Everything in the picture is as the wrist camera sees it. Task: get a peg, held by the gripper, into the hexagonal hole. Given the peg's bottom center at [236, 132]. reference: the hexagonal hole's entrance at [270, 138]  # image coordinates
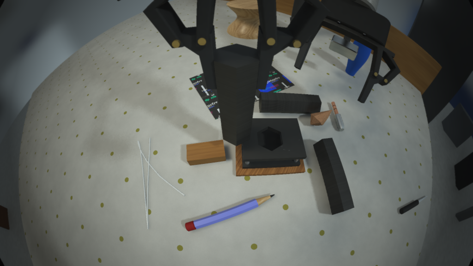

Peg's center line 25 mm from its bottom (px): [236, 118]
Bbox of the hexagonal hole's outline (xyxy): [257, 126, 282, 150]
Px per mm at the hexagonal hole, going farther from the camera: 0.8
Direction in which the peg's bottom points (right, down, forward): [0.00, 0.54, 0.84]
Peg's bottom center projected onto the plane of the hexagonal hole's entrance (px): [236, 138]
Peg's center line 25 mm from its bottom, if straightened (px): [236, 118]
